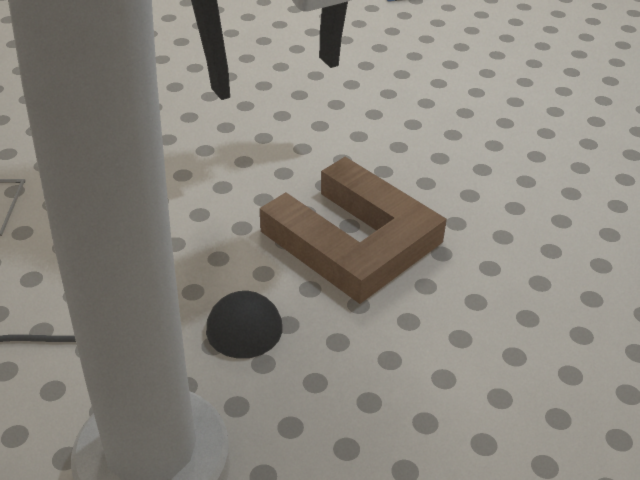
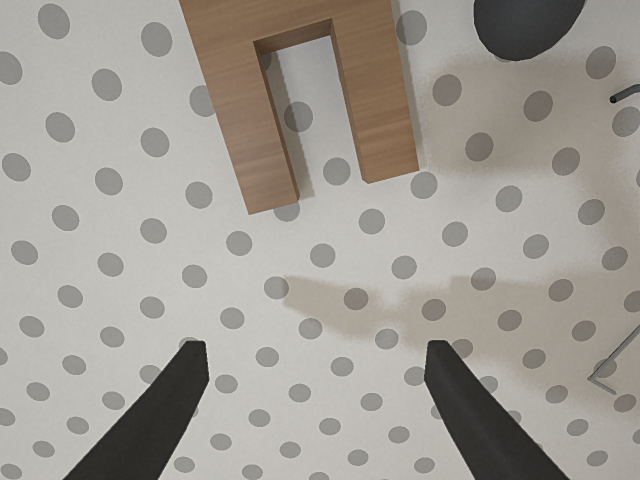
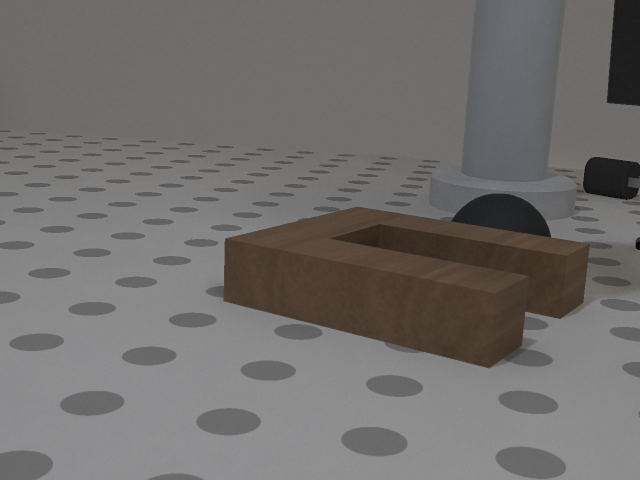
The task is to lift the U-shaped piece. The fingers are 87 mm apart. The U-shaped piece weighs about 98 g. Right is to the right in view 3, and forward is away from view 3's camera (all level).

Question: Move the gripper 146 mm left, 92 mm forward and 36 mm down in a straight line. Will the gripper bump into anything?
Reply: No
